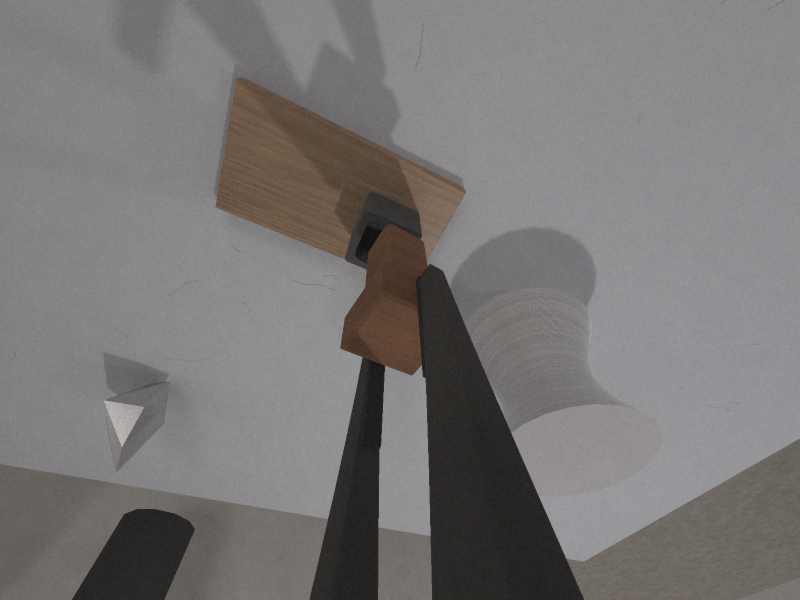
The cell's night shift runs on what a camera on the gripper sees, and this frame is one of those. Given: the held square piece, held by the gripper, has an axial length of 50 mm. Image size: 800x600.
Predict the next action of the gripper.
Tilt the held square piece's back end 4° nearer to the camera, pivoting on its leading end. Turn it 6° anticlockwise, as seen from its back end. Shift the held square piece 5.4 mm to the left and 1.5 mm further from the camera. Then guide it straight in.
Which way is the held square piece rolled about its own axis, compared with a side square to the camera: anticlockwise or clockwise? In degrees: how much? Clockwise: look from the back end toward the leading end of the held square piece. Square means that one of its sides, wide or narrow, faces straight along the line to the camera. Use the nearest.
clockwise, 32°
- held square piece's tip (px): [395, 250]
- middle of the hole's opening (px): [382, 247]
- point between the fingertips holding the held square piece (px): [400, 313]
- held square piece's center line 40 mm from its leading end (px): [398, 317]
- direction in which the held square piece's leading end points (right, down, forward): [-0.02, -0.62, 0.78]
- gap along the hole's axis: 4.2 mm
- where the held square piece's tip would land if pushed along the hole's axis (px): [396, 245]
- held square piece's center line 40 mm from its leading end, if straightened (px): [394, 310]
